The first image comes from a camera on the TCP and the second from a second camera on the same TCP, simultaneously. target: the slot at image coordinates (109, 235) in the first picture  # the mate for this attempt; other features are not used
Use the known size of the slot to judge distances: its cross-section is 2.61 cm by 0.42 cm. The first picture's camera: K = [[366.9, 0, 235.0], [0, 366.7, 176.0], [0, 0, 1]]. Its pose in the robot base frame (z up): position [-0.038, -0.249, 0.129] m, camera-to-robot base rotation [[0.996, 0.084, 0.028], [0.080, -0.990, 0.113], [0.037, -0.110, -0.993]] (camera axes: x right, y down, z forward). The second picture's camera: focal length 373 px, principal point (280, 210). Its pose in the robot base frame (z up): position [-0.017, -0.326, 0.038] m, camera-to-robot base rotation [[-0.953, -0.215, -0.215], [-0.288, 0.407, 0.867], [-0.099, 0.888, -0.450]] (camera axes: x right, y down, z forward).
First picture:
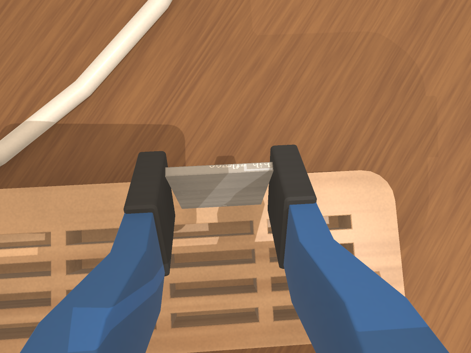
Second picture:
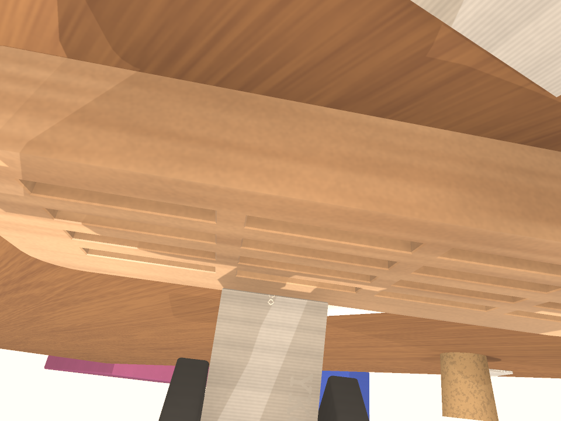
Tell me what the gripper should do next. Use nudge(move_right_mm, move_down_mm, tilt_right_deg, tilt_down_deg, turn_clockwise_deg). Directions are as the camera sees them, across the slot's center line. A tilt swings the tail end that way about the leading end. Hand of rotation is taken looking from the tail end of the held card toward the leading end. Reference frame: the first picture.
nudge(-33.8, 9.7, 1, 12, 0)
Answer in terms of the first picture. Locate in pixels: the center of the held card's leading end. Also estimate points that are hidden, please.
(221, 203)
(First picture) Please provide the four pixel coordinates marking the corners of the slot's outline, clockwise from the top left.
(65, 231), (152, 226), (153, 240), (65, 245)
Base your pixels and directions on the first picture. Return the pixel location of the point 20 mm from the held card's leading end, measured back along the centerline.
(220, 184)
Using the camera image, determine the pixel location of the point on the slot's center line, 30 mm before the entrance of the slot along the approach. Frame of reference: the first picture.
(68, 242)
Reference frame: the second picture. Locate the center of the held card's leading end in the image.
(275, 295)
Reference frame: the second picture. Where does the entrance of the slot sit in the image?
(436, 301)
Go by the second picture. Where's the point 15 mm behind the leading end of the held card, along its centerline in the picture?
(266, 366)
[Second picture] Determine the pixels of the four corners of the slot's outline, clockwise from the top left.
(375, 295), (382, 291), (498, 307), (485, 311)
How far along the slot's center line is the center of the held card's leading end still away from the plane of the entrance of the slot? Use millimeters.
1.5 mm
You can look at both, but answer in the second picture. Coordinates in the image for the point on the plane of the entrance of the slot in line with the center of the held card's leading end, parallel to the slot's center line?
(276, 288)
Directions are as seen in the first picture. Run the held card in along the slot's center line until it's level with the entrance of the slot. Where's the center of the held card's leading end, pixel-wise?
(221, 203)
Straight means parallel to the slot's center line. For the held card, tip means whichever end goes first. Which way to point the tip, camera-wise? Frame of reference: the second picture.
Away from the camera.
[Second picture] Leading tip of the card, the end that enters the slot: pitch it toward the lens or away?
Away
